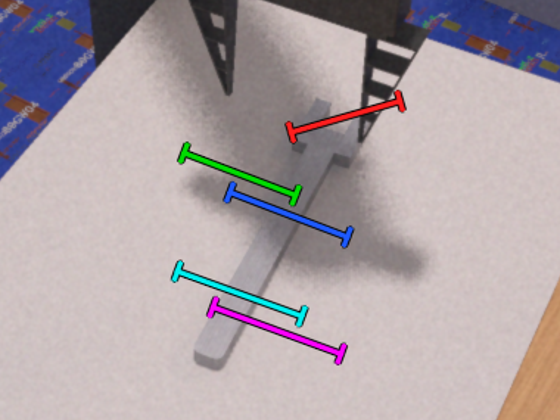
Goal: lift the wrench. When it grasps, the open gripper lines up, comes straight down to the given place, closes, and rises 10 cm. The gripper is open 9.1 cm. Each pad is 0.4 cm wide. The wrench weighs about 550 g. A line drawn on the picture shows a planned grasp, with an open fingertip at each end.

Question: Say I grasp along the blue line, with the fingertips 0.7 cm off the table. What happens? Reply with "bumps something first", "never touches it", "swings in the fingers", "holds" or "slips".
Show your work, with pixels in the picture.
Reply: Open fingertips: [230, 192] and [347, 237]
Way in: clear.
The fingers overlap it by 0.5 cm from their tips.
Width at the pads: 2.0 cm
Once gripped, the pads press on it head-on.
Weight: about 550 g
Center of mass: [286, 214], 0.0 cm horizontally from the middle of where it's gripped
The pads can hold that.
Answer: holds
